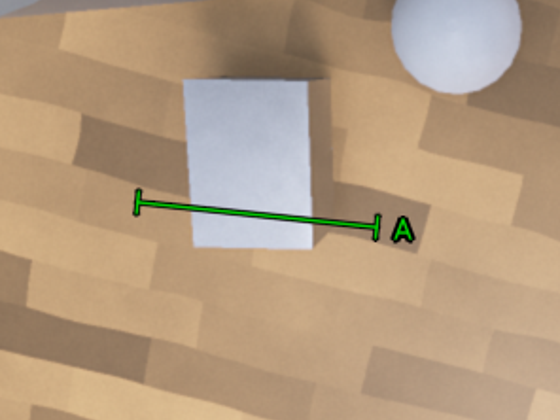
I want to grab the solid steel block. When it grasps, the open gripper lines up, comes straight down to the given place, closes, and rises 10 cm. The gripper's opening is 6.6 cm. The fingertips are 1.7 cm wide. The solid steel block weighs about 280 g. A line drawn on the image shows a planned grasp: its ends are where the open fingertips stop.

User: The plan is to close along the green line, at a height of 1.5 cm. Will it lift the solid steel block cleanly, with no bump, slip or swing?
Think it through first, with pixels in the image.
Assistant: Open fingertips: [137, 202] and [376, 227]
Way in: clear.
The fingers overlap it by 1.2 cm from their tips.
Width at the pads: 3.0 cm
Once gripped, the pads press on it head-on.
Weight: about 280 g
Center of mass: [265, 158], 1.7 cm horizontally from the middle of where it's gripped
The pads can hold that.
Answer: Yes.
